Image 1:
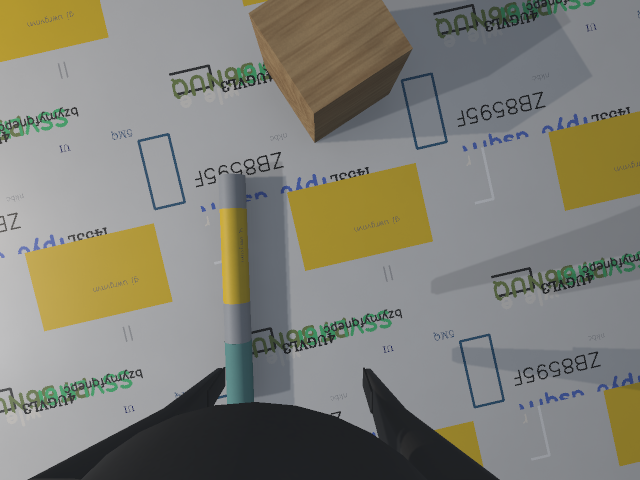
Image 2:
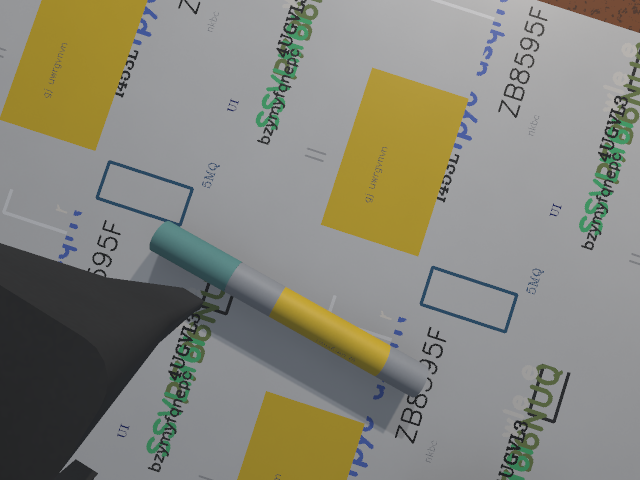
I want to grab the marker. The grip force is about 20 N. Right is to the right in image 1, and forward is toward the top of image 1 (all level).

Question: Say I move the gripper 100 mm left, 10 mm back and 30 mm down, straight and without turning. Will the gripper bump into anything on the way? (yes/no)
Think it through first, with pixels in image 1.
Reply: Path of the gripper's tip: [294, 376] to [114, 372]
Height above the table: 62 mm to 32 mm
Nothing is in the way.
Answer: no

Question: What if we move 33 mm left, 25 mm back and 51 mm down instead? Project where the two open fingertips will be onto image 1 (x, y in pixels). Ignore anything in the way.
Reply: [191, 384] and [296, 384]

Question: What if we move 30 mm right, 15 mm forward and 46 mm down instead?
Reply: [297, 318] and [404, 319]

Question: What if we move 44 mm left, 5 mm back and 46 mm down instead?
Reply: [171, 352] and [278, 353]
